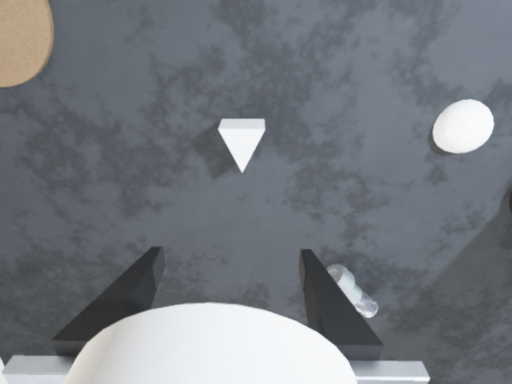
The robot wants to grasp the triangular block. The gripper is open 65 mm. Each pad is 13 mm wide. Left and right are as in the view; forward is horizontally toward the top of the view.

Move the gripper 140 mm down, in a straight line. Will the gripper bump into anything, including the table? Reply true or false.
true

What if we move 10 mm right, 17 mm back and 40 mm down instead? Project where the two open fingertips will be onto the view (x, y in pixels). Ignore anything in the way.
(201, 235) and (305, 237)

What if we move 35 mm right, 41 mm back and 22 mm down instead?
(241, 285) and (347, 287)

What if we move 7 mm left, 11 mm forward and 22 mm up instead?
(127, 271) and (289, 273)

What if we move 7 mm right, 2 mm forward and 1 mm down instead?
(179, 251) and (313, 253)

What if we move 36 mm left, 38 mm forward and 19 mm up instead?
(40, 208) and (215, 211)

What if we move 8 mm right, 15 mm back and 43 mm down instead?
(198, 230) and (302, 232)

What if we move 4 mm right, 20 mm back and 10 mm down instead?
(181, 273) and (301, 275)
